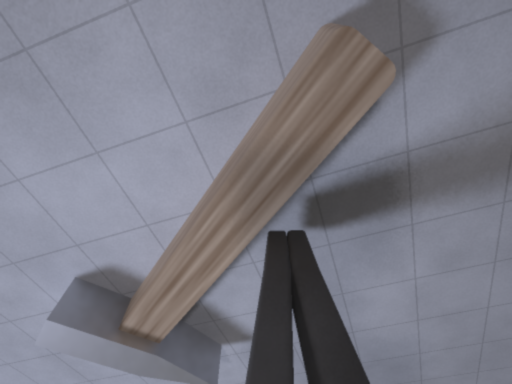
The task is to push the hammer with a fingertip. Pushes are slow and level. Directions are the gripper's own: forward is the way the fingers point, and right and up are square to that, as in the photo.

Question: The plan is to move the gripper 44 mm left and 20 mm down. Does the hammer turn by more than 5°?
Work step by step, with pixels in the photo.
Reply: The push goes from [285, 247] to [179, 283].
In the photo, it goes mostly left.
The center of mass is at [135, 325]. Projected to the push's height, it's at [133, 332].
The push's line passes above the center of mass.
Pushing left, above the center of mass, turns it counterclockwise.
Answer: Yes.

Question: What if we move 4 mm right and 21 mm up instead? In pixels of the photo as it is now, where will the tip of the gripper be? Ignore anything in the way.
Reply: [300, 203]
